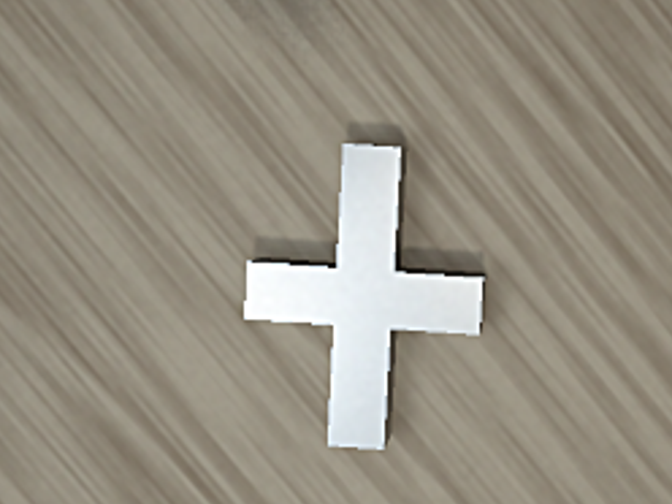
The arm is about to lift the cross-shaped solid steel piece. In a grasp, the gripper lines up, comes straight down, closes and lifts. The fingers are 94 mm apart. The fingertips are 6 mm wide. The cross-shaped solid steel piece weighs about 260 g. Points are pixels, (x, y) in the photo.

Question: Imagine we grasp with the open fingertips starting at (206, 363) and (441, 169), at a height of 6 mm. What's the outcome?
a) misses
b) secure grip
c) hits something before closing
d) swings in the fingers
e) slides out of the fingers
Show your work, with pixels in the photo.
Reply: Way in: clear.
The fingers overlap it by 7 mm from their tips.
Width at the pads: 58 mm
Once gripped, the pads press on it about 15° from head-on.
Weight: about 260 g
Center of mass: (367, 295), 15 mm horizontally from the middle of where it's gripped
The pads can hold that.
Answer: b
